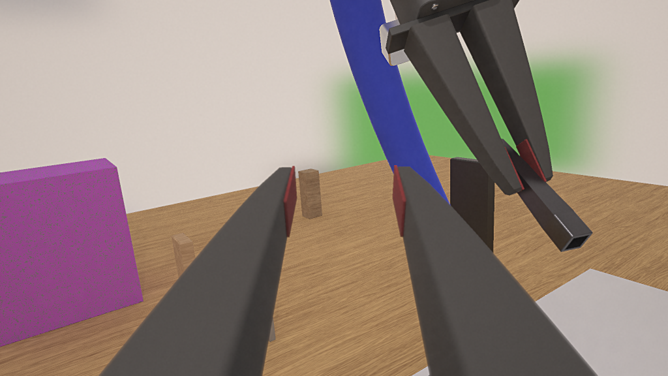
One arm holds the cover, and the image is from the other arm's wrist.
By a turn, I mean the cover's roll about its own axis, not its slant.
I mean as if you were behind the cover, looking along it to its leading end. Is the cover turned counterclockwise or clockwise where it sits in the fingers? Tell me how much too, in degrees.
counterclockwise, 16°
